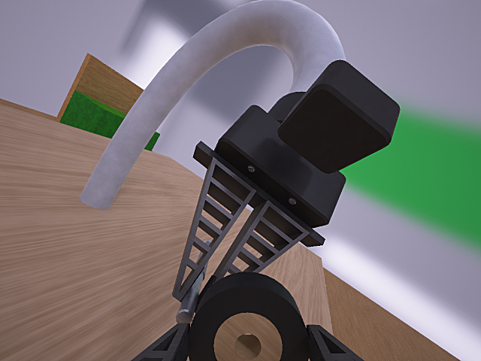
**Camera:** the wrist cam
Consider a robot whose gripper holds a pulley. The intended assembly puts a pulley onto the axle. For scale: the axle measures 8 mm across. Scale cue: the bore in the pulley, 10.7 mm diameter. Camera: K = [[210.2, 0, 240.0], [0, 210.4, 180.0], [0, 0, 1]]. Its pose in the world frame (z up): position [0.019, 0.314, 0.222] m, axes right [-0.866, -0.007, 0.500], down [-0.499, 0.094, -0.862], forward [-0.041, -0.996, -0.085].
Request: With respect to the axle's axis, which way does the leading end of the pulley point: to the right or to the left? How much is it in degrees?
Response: right, 5°

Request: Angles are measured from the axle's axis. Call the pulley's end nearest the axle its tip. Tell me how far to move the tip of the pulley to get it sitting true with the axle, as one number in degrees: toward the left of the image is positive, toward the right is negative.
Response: 5°

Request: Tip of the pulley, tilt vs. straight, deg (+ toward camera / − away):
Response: 3°

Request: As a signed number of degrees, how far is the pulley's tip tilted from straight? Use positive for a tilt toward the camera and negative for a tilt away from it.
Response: +3°

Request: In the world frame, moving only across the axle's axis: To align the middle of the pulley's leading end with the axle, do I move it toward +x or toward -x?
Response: +x

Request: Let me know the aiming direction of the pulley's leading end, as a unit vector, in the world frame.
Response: [-0.07, -1.00, -0.06]

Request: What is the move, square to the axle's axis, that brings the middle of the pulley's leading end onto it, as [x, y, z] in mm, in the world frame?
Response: [26.8, 1.9, -13.2]

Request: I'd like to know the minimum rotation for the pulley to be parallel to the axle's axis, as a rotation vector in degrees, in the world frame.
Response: [5, -1, 4]
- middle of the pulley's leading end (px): (247, 323)
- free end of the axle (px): (183, 318)
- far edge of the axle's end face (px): (183, 325)
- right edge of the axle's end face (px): (191, 319)
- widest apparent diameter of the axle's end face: 15 px
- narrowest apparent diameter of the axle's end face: 14 px
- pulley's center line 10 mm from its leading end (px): (247, 339)
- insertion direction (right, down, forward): [-0.06, 0.03, 1.00]
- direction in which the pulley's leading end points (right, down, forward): [0.03, -0.01, 1.00]
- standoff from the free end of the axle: 2.6 mm
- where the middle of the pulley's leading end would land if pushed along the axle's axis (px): (247, 319)
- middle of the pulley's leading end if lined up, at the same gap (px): (182, 322)
